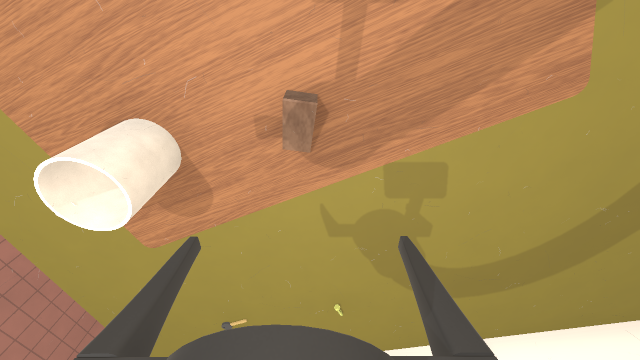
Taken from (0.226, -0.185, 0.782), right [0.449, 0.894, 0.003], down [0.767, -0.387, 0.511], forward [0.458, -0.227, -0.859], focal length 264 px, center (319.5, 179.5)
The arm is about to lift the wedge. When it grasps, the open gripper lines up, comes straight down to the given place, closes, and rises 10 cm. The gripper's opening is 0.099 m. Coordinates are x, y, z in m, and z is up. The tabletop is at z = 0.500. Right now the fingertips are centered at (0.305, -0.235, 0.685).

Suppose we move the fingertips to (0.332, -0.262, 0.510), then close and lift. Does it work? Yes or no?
No
